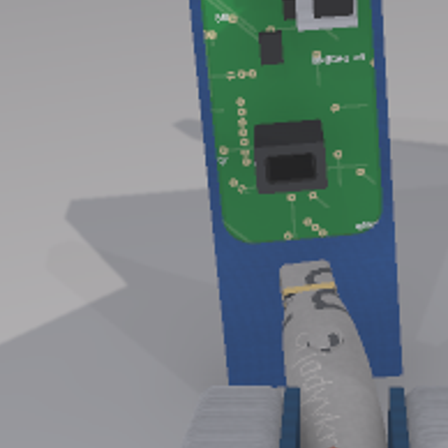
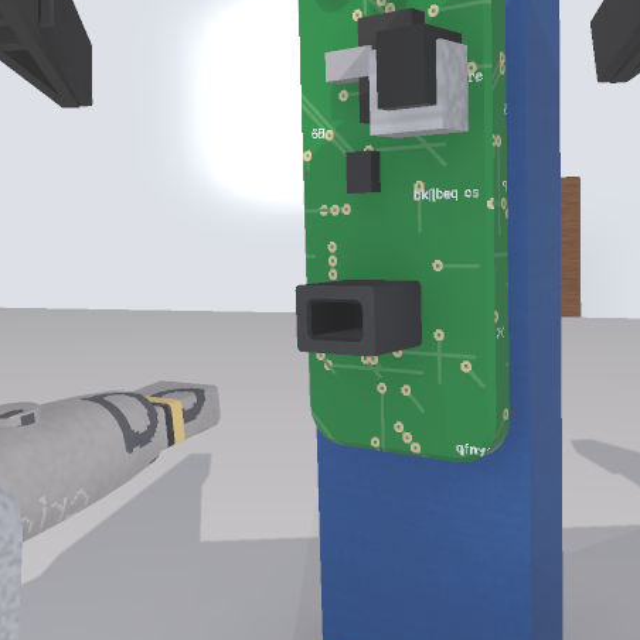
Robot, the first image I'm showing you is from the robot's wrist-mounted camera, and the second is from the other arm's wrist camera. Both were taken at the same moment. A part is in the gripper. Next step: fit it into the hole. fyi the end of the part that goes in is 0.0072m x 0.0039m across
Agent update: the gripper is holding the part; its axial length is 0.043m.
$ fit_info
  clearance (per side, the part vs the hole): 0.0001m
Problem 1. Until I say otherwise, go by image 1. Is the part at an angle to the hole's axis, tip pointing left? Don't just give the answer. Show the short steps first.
Tip at (304,272)
30 mm back along its center line: (337,414)
If it were straight, that would be at (313,397)
The difference has a component of 22.9 px right
At about 8.56 px/mm, that's 22.9 / 8.56 = 2.7 mm
Its rear end leans asin(2.7 / 30) = 5° that way, so its tip points left
Answer: yes
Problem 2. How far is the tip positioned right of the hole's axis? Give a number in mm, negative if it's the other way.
0.9
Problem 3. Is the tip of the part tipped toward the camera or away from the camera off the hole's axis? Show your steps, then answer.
If it were straight, the part would be seen about 28° from end-on
It's seen about 34° from end-on
Its rear end leans 34 - 28 = 6° away from the camera, so its tip points toward the camera
Answer: toward
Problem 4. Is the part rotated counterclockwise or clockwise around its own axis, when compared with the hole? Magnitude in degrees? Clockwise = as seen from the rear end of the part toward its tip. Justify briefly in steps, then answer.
Across its tip, its midline runs from (282,275) to (325,269)
Matched to the hole, that would run from (282,275) to (325,269)
So it's rolled about 0°
Answer: 0°
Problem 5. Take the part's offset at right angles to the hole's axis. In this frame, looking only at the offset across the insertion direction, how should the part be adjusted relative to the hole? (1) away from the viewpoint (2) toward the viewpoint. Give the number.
2
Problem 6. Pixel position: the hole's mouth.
(290,168)
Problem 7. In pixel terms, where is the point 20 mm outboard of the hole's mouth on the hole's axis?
(294,223)
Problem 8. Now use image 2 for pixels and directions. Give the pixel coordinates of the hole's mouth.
(334,320)
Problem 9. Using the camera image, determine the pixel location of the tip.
(194,400)
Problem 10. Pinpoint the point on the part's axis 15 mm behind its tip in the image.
(82,446)
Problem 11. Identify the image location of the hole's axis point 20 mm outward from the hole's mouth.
(218,339)
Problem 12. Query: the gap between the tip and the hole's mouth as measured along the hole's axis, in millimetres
24.6
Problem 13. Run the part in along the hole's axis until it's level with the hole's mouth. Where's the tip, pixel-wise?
(341,366)
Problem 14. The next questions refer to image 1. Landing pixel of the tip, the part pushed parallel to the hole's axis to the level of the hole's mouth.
(298,199)
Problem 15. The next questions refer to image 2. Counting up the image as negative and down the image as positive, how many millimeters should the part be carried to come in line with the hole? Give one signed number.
-5.5 mm
